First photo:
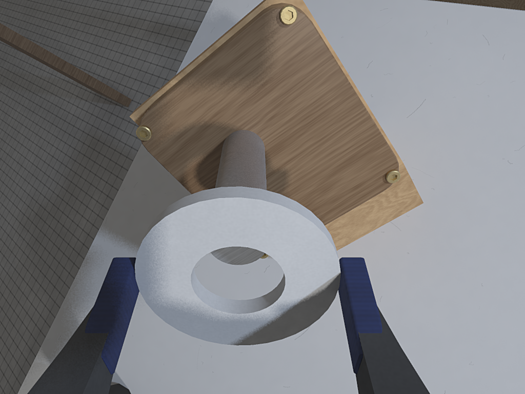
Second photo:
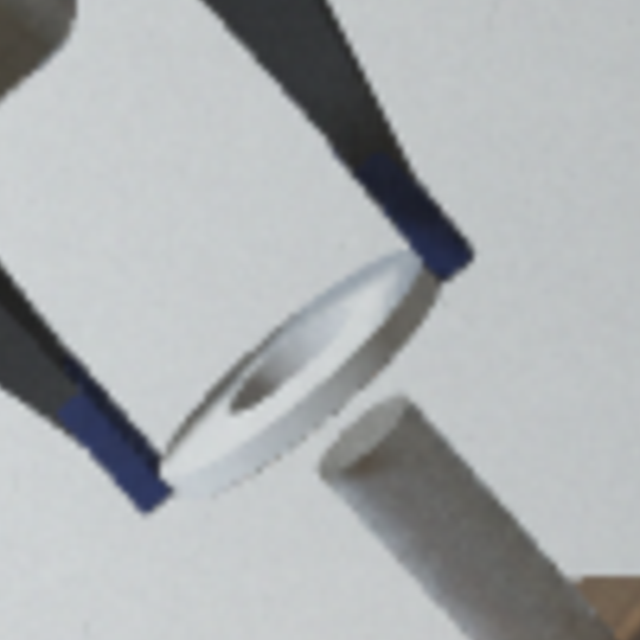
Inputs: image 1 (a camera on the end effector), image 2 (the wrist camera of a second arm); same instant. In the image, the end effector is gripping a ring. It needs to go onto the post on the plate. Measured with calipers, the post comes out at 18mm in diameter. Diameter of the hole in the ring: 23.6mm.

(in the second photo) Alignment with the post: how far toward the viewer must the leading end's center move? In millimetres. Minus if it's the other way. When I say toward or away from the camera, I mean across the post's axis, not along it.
0.3
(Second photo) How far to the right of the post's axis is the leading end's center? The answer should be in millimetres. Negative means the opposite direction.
-0.8
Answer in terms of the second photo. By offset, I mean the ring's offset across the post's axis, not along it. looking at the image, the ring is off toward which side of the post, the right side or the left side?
the left side
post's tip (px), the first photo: (237, 241)
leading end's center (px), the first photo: (239, 269)
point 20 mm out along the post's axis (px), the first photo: (234, 293)
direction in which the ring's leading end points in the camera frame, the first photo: [0.00, -0.55, 0.84]
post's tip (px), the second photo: (362, 434)
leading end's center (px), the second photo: (308, 384)
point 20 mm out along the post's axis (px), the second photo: (274, 338)
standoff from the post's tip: 11.3 mm
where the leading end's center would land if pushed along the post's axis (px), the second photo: (357, 437)
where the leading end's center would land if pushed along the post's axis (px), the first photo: (240, 241)
